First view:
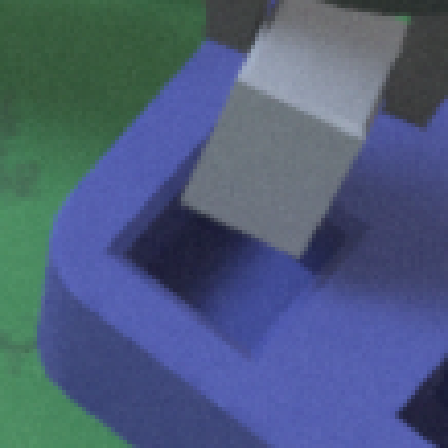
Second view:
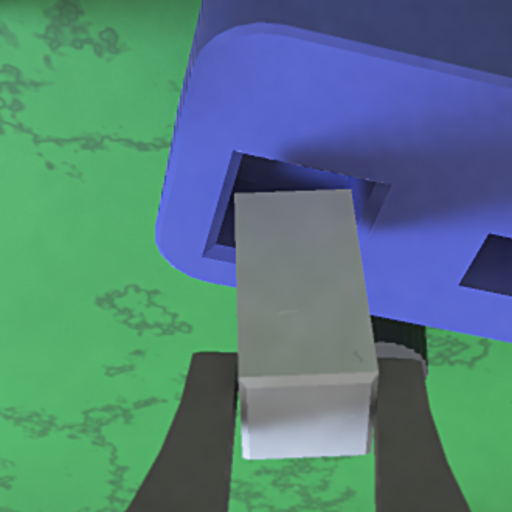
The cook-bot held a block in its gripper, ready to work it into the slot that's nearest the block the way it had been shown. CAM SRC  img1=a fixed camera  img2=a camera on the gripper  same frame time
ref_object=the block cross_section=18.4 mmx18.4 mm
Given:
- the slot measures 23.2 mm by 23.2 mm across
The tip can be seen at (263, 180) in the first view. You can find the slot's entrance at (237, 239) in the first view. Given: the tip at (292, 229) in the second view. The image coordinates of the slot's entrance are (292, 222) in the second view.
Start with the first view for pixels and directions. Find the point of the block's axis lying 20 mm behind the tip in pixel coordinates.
(296, 114)

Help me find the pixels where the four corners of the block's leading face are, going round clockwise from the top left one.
(233, 108), (338, 158), (293, 252), (187, 202)

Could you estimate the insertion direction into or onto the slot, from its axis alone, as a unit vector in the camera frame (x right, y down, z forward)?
[0.00, 0.28, 0.96]

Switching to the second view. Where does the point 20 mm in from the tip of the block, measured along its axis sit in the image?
(299, 320)

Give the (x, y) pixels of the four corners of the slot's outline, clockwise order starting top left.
(242, 161), (376, 190), (337, 277), (214, 252)

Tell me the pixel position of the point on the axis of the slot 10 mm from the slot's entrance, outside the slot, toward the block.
(290, 265)

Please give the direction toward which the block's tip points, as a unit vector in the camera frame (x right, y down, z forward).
[-0.04, -0.67, 0.74]

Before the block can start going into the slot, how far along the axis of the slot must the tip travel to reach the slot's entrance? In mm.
7.7 mm

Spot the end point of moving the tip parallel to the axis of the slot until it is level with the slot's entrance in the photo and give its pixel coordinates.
(294, 196)

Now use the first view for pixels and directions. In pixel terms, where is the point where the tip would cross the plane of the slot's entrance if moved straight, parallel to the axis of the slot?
(257, 204)

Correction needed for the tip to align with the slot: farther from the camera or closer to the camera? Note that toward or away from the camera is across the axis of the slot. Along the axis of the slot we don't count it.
Closer

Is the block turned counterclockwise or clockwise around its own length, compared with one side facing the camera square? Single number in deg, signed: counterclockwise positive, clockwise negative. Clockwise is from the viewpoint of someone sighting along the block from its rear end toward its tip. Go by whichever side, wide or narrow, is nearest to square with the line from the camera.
+1.0

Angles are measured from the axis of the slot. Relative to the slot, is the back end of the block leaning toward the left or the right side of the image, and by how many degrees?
Toward the right side, 5.9 degrees

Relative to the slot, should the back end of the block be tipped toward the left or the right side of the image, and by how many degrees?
Toward the left side, 5.9 degrees

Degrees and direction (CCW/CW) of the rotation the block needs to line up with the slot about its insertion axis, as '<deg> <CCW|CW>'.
14.6 CW

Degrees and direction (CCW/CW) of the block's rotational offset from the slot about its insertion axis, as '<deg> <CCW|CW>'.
14.6 CCW

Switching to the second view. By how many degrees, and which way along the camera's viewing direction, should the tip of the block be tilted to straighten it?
2.8° toward the camera
